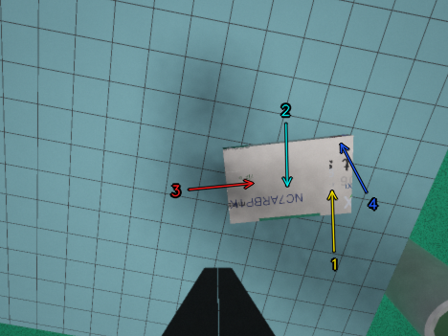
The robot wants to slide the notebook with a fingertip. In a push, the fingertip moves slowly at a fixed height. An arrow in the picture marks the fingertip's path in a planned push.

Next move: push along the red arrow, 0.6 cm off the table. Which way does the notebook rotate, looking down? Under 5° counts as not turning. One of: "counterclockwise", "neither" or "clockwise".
neither
